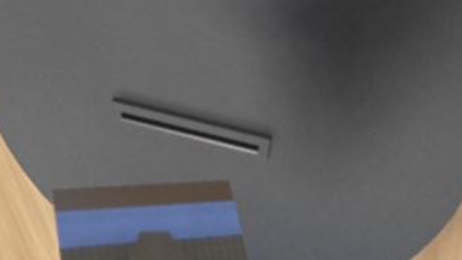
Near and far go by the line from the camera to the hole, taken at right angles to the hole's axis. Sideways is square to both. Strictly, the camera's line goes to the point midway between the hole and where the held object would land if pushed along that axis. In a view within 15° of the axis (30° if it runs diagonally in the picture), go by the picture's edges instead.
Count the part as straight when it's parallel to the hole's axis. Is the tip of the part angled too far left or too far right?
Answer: Too far left
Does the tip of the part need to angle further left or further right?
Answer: Further right
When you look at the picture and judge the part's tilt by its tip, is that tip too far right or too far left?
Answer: The tip is too far left.
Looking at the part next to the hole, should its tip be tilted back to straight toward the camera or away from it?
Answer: Its tip should be tilted back away from the camera.
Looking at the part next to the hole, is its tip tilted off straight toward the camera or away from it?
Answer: Its tip is tilted off toward the camera.
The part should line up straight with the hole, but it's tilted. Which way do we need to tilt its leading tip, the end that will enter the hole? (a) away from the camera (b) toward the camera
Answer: a
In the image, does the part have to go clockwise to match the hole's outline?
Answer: No.
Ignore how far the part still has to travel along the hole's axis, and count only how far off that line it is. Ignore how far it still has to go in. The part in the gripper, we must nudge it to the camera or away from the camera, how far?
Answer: Away from the camera, 10.0 mm.
